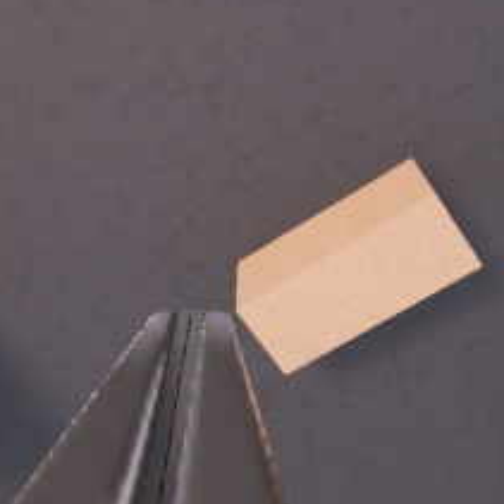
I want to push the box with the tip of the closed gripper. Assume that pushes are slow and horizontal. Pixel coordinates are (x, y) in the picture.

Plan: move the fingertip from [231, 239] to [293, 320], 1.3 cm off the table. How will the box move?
It slides, and turns counterclockwise by about 35° (seen from above).
